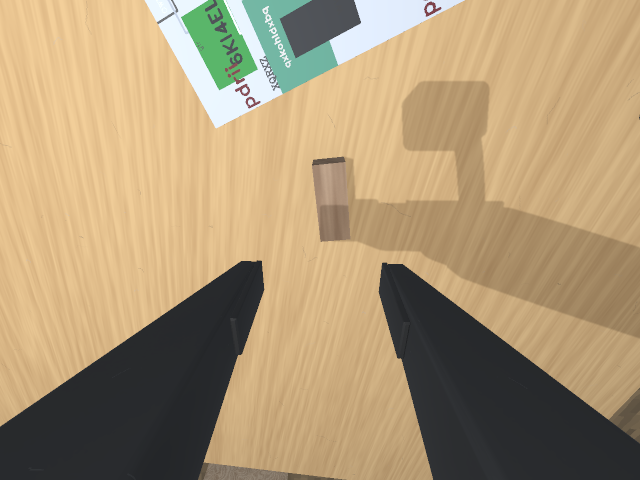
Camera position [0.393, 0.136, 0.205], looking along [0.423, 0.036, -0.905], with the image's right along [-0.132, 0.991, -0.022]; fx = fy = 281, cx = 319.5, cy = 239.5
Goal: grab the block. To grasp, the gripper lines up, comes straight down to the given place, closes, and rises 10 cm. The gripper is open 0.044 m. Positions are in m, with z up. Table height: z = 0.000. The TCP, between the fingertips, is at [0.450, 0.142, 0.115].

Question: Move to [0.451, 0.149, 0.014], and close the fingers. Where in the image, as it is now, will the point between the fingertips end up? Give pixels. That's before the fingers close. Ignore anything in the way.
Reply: [333, 200]

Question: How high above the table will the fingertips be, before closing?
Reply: 0.014 m

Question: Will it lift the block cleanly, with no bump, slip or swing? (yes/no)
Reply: yes

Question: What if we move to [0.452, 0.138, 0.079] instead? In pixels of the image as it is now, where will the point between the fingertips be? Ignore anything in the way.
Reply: [312, 239]

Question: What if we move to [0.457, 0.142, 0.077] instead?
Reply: [320, 247]

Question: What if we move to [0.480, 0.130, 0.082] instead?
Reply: [291, 287]

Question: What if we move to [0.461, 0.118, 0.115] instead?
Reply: [255, 292]

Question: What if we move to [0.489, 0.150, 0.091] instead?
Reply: [326, 316]

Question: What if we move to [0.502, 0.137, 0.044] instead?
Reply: [305, 283]

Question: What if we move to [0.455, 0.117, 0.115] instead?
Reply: [253, 278]

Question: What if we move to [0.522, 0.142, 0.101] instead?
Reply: [303, 376]
